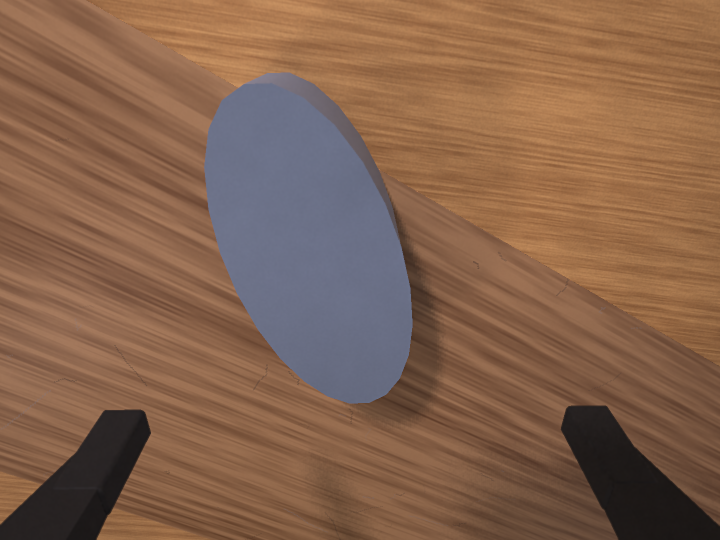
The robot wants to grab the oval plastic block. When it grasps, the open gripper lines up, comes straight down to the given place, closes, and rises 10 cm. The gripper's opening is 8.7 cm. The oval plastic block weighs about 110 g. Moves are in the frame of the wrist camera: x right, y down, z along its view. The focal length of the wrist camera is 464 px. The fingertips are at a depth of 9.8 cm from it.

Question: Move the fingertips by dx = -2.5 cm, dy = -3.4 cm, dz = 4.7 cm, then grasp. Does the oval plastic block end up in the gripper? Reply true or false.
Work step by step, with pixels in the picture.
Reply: Open fingertips: [135, 263] and [416, 262]
Their height above the table: 1.9 cm
Way in: clear.
The fingers overlap it by 1.4 cm from their tips.
Width at the pads: 5.0 cm
Once gripped, the pads press on it about 10° from head-on.
Weight: about 110 g
Center of mass: [320, 247], 0.4 cm horizontally from the middle of where it's gripped
The pads can hold that.
Answer: true
